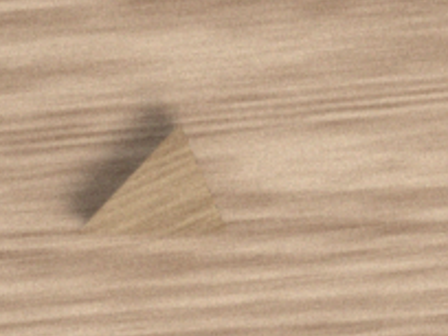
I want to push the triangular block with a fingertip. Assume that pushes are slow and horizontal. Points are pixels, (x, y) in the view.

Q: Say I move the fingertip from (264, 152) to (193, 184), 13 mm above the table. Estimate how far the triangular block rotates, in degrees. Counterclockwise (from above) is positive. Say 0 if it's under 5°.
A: 0
